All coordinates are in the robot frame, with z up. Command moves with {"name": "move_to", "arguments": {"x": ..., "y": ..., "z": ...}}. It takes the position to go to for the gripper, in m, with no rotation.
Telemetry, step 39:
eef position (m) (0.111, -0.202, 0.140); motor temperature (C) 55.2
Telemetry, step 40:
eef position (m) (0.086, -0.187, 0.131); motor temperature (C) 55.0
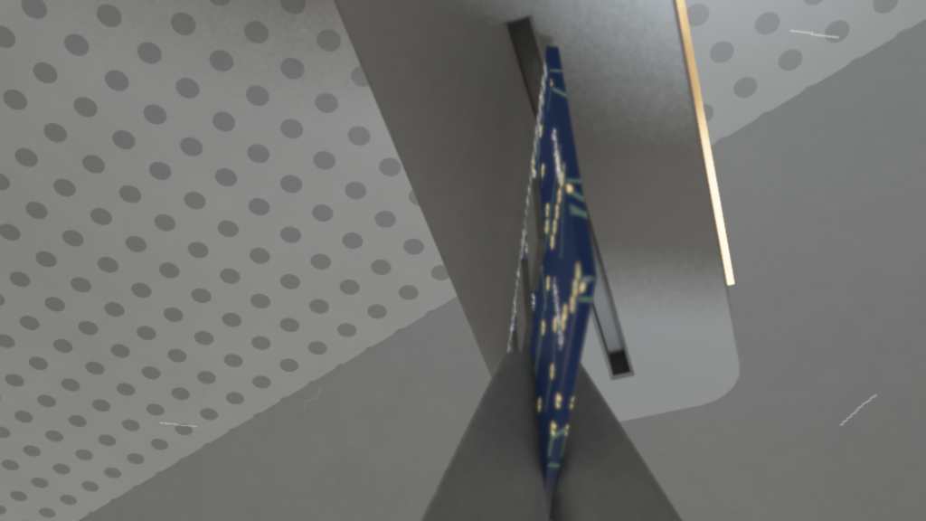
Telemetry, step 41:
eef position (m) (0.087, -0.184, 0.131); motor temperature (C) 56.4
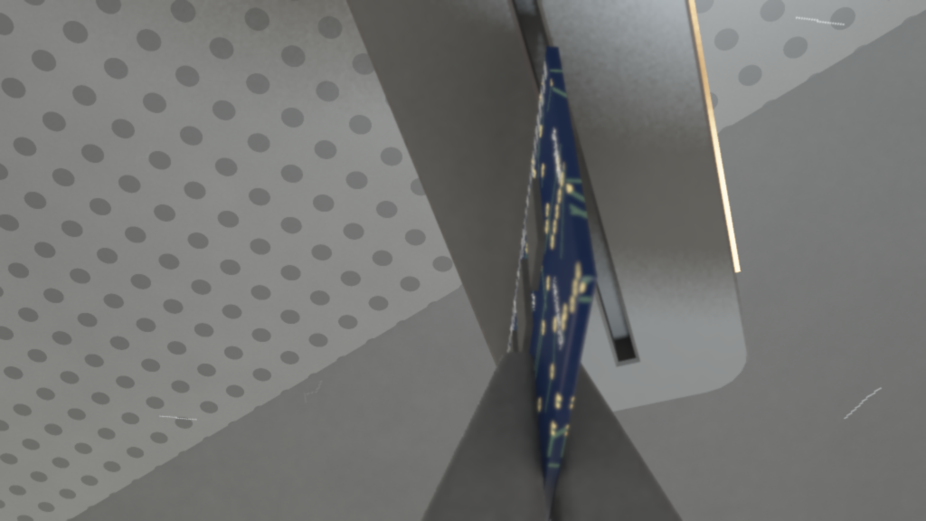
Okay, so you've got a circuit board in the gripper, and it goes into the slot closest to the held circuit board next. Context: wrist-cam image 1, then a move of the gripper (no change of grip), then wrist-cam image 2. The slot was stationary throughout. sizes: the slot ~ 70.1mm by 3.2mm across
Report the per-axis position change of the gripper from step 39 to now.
(-0.024, 0.018, -0.009)
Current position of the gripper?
(0.087, -0.184, 0.131)
